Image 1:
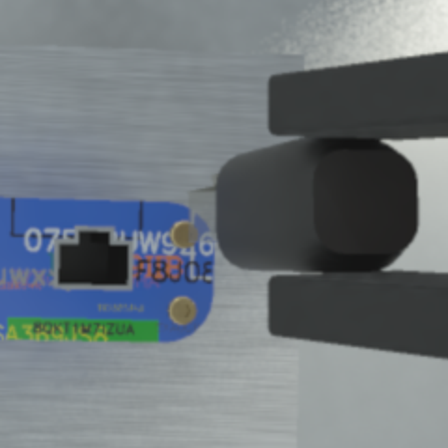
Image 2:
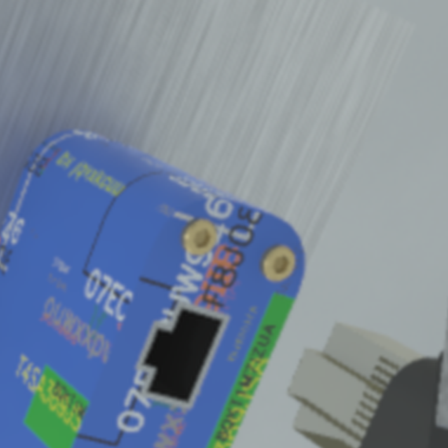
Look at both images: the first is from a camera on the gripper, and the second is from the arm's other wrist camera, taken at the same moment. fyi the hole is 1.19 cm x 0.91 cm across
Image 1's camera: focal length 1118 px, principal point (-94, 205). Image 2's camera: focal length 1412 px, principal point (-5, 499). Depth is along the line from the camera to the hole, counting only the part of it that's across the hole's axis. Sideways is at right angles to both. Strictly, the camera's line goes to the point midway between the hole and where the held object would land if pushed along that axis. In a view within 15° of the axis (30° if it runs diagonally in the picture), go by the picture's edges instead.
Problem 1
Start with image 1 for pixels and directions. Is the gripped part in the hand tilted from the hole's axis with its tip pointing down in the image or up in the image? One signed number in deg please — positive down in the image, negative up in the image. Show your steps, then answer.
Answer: Tip at (230, 216)
30 mm back along its center line: (329, 205)
If it were straight, that would be at (327, 216)
The difference has a component of 10.7 px up in the image
At about 9.43 px/mm, that's 10.7 / 9.43 = 1.1 mm
Its tail end leans asin(1.1 / 30) = 2° that way, so its tip points down in the image
=> 2
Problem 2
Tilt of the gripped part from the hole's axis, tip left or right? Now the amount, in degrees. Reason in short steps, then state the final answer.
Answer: Tip at (230, 216)
30 mm back along its center line: (329, 205)
If it were straight, that would be at (327, 216)
The difference has a component of 1.7 px right
At about 9.23 px/mm, that's 1.7 / 9.23 = 0.2 mm
Its tail end leans asin(0.2 / 30) = 0° that way
=> 0°
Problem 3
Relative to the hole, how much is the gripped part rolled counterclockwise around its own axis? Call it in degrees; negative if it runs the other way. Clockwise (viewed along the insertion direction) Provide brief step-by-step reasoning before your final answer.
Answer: Across its tip, its midline runs from (230, 183) to (231, 249)
Matched to the hole, that would run from (231, 183) to (230, 249)
So it's rolled about 1° counterclockwise
=> 1
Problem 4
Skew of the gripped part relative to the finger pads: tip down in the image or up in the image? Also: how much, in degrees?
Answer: down, 3°
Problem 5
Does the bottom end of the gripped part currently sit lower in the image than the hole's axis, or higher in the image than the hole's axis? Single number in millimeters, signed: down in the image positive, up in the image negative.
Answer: -8.0
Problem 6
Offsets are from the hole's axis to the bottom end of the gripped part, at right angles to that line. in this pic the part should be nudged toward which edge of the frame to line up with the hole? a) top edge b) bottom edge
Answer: b
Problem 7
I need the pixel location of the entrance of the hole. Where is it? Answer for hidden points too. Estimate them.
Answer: (93, 264)
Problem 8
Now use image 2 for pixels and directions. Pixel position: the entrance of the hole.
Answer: (184, 355)
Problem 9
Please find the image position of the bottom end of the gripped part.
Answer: (337, 380)
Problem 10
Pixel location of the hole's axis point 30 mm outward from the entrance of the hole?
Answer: (311, 445)
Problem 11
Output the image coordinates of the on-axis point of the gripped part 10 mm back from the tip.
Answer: (393, 415)
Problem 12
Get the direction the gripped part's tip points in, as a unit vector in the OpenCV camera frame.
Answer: [-0.33, -0.41, 0.85]
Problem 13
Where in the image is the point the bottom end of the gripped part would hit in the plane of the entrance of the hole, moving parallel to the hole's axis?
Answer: (160, 271)
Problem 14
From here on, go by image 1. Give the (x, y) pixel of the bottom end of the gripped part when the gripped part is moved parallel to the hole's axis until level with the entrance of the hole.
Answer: (150, 216)
